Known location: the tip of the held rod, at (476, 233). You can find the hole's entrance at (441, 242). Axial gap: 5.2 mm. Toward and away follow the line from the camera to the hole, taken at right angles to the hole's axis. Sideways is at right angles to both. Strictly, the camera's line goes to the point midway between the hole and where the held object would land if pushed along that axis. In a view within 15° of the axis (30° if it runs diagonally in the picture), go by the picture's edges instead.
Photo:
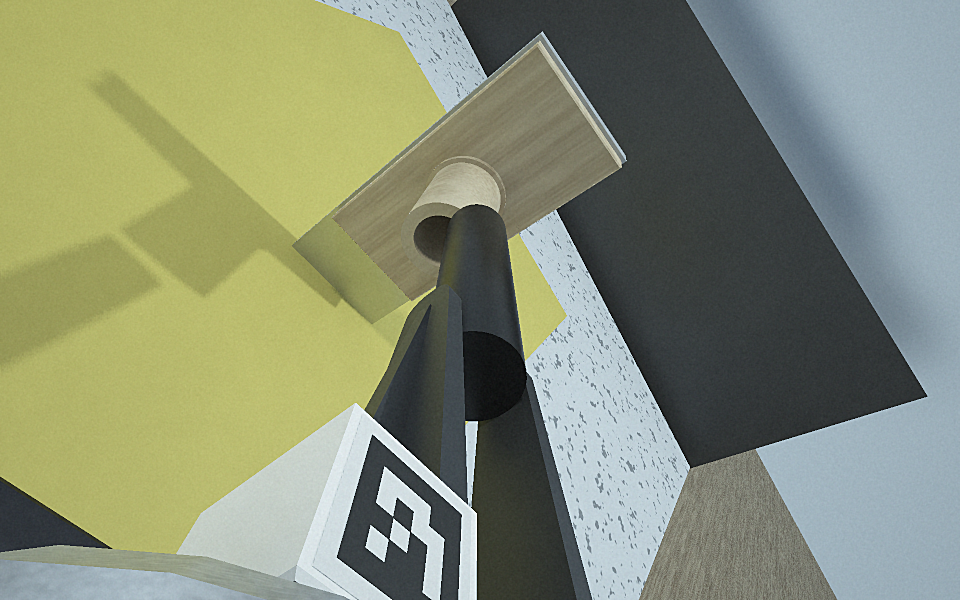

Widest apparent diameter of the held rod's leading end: 59 px
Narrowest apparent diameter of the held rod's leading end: 56 px
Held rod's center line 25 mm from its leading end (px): (475, 258)
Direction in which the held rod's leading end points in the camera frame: [0.01, -0.42, 0.91]
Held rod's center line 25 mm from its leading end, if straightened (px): (461, 269)
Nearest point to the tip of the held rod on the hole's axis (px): (438, 249)
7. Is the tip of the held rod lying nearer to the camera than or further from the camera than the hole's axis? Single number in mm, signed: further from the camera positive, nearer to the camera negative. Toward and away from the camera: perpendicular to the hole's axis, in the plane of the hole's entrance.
-12.7
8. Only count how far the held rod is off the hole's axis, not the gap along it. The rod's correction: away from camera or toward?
Away from the camera.
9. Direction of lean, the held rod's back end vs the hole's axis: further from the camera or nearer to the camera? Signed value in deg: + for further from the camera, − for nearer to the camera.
-13
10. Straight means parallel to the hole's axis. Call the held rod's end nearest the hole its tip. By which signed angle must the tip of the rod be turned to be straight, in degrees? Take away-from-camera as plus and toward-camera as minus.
-13°
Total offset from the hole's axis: 16.0 mm
